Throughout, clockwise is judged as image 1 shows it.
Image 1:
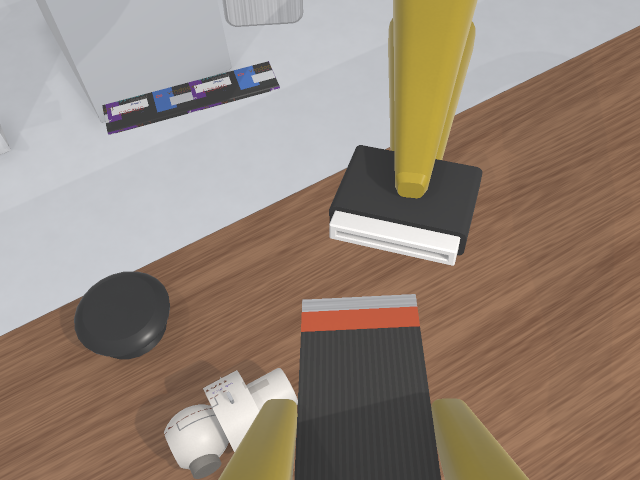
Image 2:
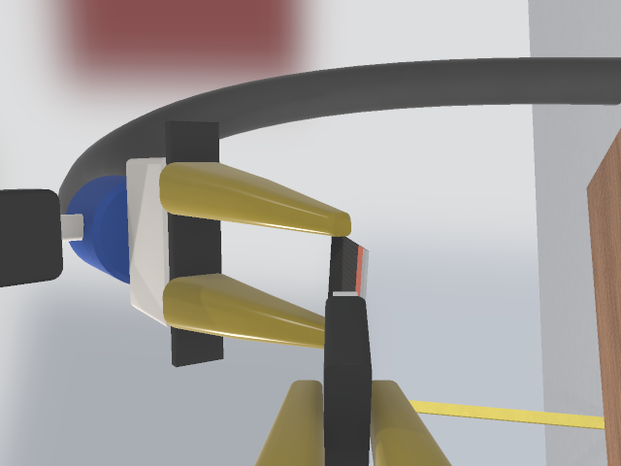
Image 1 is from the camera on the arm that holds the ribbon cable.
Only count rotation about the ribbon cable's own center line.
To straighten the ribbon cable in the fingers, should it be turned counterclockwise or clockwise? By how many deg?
clockwise, 4°
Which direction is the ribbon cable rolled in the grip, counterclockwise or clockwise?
counterclockwise
